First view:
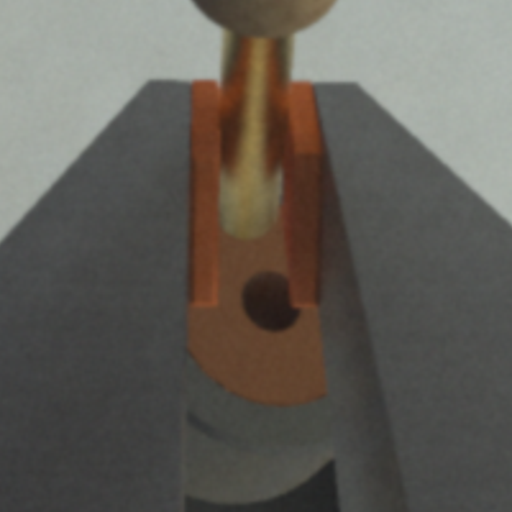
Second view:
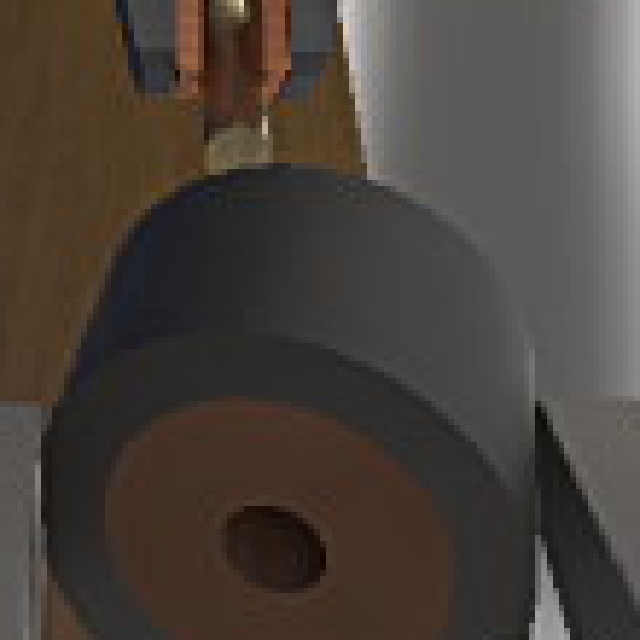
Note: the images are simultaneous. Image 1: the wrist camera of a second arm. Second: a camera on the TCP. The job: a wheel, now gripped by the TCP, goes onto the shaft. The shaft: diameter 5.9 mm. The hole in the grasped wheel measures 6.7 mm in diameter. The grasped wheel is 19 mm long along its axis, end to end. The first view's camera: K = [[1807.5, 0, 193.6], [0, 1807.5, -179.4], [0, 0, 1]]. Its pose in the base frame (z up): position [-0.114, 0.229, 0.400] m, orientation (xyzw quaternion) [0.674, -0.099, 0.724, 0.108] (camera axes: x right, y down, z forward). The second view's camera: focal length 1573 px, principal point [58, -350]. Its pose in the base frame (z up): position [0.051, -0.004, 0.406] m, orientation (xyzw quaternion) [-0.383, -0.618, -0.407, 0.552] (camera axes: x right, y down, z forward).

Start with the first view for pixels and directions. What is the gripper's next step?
Tilt the wheel's tail end 15° to the right, pivoting on its leading end. Shift the wheel 3 mm to the left. Then push it straight on.
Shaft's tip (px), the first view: [246, 209]
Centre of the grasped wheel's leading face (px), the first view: [271, 301]
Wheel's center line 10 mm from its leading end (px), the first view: [245, 332]
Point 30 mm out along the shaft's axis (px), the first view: [239, 320]
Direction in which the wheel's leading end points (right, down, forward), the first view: [0.26, -0.55, -0.79]
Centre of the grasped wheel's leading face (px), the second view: [312, 348]
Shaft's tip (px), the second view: [239, 154]
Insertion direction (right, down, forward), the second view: [0.02, -0.28, 0.96]
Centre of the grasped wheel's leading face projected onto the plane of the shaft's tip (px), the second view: [276, 156]
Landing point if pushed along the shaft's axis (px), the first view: [281, 209]
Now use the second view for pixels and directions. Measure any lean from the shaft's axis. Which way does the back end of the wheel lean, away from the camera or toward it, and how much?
Toward the camera, 3 degrees.
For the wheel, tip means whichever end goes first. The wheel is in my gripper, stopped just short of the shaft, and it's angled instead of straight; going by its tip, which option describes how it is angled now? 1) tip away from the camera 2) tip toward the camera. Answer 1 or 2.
1
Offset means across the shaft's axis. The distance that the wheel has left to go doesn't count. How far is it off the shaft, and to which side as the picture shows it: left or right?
3 mm to the right
